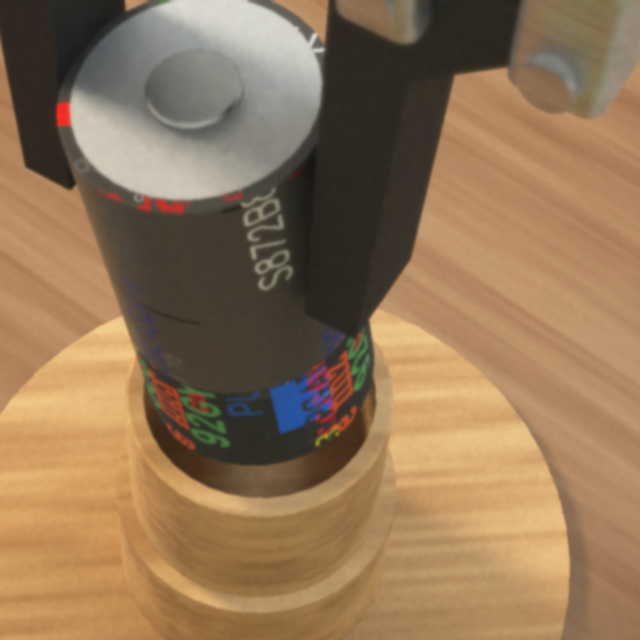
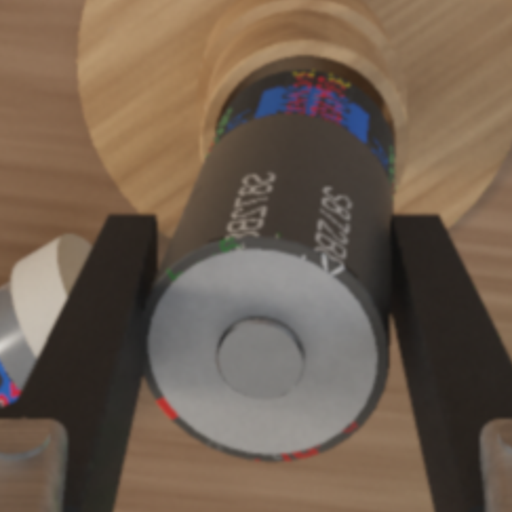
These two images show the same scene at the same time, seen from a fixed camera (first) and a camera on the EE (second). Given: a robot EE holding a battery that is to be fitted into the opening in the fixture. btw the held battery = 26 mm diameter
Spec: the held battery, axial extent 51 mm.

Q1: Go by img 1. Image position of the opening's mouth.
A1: (259, 393)
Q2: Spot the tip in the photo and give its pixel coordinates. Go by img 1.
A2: (260, 365)
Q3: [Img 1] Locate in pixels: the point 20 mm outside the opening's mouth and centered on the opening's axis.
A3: (263, 300)
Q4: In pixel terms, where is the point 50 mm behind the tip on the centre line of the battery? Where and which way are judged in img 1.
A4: (195, 94)
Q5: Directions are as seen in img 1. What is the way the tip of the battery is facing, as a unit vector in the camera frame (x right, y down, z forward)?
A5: [0.11, 0.51, 0.85]
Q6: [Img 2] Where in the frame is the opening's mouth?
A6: (305, 143)
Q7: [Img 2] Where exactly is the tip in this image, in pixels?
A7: (304, 154)
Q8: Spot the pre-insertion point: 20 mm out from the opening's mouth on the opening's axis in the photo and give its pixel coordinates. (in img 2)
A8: (309, 192)
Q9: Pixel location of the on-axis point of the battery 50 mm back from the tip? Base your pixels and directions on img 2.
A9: (261, 354)
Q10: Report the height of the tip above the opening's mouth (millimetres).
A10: 6 mm
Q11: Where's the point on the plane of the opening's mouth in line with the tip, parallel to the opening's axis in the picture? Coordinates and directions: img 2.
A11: (303, 141)
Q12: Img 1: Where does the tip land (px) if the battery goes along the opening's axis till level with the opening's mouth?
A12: (259, 390)
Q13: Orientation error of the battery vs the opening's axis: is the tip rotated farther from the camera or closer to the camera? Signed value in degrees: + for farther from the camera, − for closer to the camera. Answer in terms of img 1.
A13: +1.0
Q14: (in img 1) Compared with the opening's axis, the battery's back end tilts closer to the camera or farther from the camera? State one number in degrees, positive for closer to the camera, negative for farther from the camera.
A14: +1.0
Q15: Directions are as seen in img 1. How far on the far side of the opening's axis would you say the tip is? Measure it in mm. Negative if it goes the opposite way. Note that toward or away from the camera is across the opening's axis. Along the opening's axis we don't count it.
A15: 0
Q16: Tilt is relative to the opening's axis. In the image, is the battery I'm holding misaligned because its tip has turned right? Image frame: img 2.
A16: Yes
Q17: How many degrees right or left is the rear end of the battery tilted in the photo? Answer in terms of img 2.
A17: 6.9° left.
